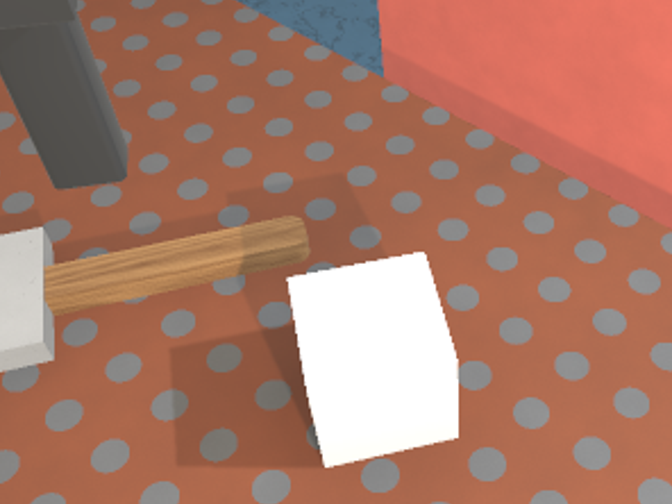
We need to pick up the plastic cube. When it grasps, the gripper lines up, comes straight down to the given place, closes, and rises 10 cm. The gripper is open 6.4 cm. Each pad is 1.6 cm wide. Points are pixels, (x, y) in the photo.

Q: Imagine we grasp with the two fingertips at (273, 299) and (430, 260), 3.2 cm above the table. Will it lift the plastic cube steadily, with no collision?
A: No.
